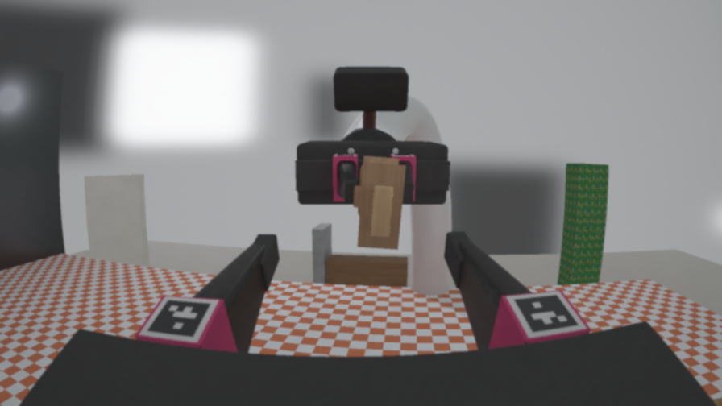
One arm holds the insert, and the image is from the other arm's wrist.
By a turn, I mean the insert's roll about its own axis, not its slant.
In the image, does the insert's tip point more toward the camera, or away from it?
Toward

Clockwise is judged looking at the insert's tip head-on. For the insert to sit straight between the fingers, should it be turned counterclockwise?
Yes
